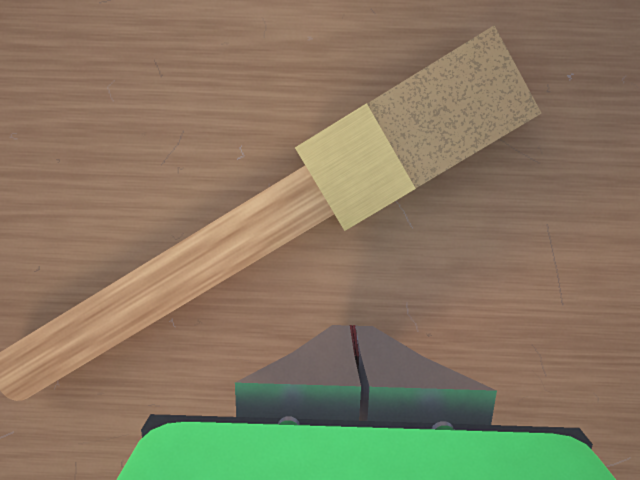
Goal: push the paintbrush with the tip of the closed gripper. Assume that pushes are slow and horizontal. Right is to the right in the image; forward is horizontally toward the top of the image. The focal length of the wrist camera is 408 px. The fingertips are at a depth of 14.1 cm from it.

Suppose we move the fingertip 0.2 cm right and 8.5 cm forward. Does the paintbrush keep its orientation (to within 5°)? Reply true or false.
false
